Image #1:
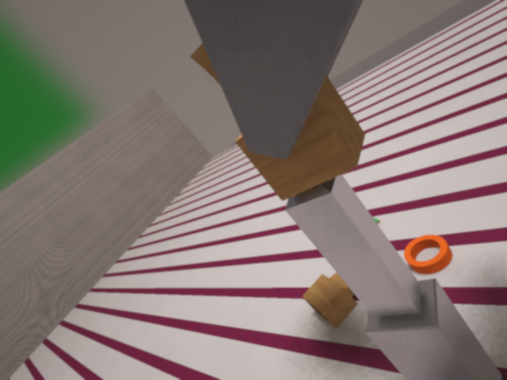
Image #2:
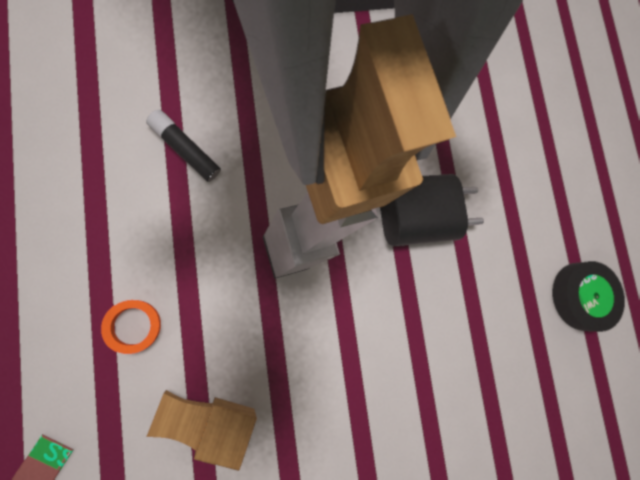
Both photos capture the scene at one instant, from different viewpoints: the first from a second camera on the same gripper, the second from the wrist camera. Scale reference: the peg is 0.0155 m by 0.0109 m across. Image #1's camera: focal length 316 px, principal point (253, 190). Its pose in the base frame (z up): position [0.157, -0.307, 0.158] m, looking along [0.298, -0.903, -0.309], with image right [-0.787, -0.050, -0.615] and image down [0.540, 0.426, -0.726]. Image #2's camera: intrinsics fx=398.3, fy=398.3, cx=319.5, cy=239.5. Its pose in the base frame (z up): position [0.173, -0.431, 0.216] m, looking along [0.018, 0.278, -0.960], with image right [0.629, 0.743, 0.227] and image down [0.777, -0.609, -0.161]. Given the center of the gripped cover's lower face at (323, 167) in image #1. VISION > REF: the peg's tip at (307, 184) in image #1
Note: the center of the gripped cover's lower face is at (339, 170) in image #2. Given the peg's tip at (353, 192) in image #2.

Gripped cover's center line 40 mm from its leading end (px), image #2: (398, 94)
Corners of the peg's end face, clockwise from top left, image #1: (294, 184), (327, 170), (321, 185), (288, 198)
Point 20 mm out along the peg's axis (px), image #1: (264, 129)
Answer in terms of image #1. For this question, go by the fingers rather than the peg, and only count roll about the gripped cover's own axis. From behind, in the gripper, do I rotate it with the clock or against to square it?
with
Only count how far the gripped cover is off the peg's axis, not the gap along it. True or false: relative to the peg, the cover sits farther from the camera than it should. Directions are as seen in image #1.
False
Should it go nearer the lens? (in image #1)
No
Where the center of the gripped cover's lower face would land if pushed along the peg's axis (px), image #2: (337, 172)
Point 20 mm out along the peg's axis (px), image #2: (382, 165)
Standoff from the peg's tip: 1.6 mm
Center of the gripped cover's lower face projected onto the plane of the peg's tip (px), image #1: (326, 172)
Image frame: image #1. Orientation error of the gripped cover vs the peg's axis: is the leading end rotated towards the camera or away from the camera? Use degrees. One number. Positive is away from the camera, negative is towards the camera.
-4
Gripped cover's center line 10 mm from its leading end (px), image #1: (302, 139)
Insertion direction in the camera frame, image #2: [-0.23, 0.16, 0.96]
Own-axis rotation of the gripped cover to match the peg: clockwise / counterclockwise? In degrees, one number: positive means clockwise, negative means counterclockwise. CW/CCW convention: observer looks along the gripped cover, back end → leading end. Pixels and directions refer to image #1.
+2
